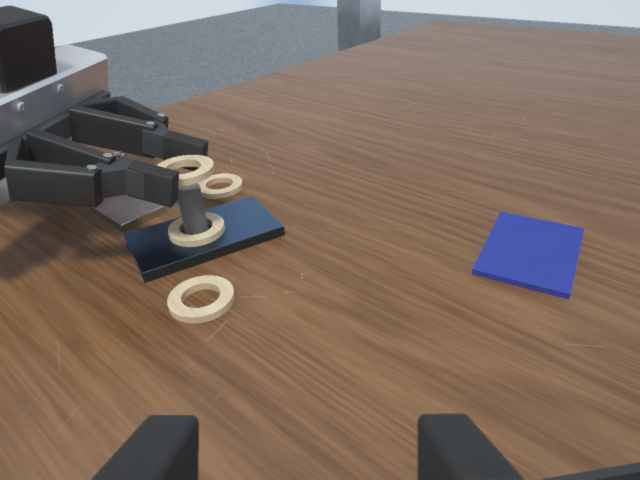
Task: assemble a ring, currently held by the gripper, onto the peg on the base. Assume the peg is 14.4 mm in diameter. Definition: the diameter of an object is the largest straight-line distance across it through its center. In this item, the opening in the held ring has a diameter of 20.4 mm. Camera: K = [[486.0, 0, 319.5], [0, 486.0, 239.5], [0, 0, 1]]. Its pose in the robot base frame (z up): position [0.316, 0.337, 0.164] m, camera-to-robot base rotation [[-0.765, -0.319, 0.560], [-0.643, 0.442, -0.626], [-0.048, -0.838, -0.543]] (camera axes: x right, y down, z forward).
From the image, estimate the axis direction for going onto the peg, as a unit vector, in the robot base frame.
[0.00, 0.00, -1.00]

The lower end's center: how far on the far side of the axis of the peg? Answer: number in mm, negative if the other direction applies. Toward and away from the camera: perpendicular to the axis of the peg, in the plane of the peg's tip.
0

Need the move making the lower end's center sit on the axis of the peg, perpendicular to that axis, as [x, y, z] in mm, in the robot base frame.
[-0.2, 0.3, 0.0]

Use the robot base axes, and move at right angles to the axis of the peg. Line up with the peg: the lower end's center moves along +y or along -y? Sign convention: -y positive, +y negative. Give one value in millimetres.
0

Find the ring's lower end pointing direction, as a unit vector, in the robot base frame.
[0.00, 0.00, -1.00]
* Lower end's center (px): [184, 173]
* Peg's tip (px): [187, 185]
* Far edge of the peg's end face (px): [186, 181]
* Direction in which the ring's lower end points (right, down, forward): [0.05, 0.84, 0.54]
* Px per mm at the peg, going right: 1.8
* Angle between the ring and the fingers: 75°
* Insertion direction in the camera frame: [0.05, 0.84, 0.54]
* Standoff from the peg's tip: 8 mm
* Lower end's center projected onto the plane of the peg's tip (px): [187, 185]
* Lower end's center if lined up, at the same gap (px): [184, 173]
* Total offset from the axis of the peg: 0 mm
